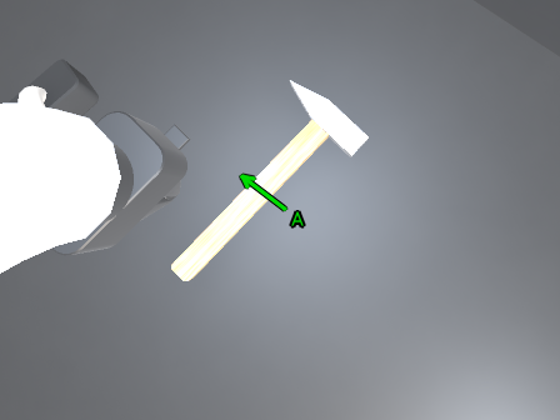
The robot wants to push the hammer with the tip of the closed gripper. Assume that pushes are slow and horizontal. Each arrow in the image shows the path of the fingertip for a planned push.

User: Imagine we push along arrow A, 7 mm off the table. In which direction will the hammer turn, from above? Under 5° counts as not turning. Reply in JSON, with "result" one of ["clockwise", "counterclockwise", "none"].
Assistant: {"result": "clockwise"}
